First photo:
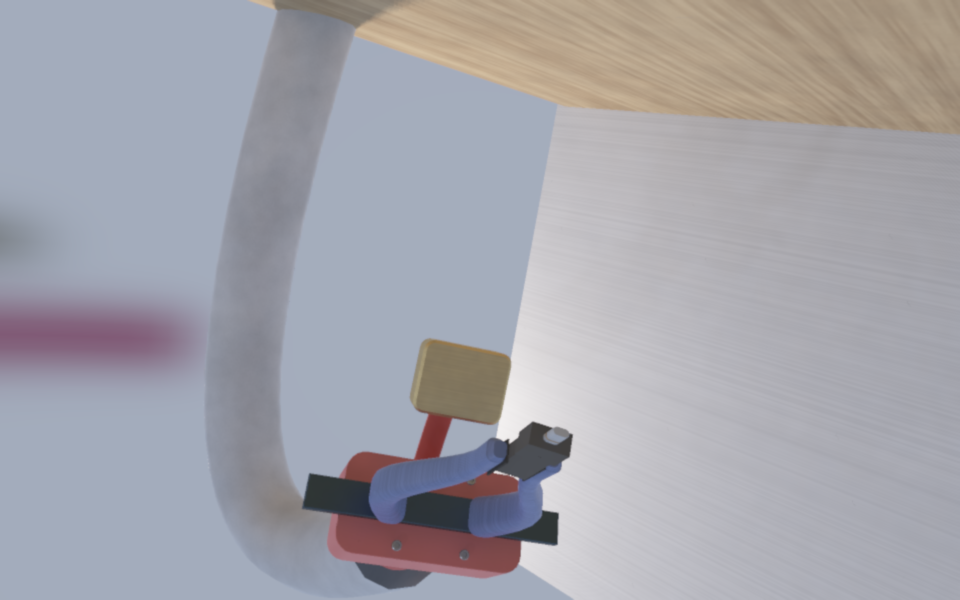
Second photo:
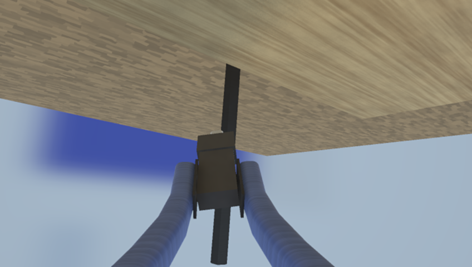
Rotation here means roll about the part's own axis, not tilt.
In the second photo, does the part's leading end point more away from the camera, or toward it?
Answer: away

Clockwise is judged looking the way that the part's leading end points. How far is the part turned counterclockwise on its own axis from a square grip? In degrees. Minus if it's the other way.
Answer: 7

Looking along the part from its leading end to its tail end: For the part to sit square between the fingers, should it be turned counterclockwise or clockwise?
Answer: counterclockwise
